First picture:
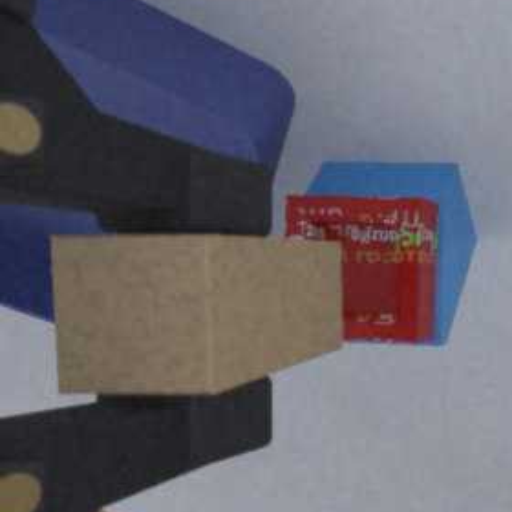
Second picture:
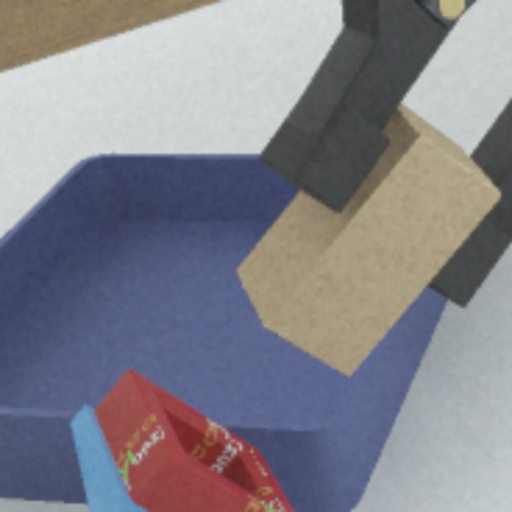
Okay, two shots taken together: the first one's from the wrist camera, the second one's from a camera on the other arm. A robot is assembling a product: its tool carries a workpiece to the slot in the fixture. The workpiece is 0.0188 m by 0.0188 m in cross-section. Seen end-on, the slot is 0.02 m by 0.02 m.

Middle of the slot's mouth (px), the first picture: (350, 268)
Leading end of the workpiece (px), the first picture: (289, 295)
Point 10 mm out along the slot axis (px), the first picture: (327, 265)
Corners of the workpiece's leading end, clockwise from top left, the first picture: (235, 242), (341, 241), (343, 348), (239, 348)
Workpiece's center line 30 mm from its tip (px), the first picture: (182, 308)
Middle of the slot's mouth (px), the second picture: (218, 451)
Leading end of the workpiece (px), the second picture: (291, 324)
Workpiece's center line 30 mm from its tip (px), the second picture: (405, 186)
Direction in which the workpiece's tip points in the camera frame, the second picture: [-0.63, 0.74, 0.22]
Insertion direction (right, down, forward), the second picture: [-0.64, 0.76, 0.12]
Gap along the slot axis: 25.6 mm
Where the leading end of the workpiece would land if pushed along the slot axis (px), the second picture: (195, 439)
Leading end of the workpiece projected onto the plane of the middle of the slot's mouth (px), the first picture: (356, 295)
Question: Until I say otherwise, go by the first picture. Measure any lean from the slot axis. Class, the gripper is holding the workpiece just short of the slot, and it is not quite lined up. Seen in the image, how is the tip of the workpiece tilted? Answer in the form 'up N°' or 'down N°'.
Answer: up 3°
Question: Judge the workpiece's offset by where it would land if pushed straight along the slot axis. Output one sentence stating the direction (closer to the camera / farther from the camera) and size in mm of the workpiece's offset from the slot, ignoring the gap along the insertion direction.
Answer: The workpiece is 1.5 mm closer to the camera.
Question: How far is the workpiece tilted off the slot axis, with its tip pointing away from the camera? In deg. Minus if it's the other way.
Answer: 5
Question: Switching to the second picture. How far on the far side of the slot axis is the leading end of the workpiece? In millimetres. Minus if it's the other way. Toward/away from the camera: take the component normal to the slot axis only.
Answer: -4.2
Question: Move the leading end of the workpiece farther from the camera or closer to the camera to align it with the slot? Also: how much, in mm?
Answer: Farther, 4.2 mm
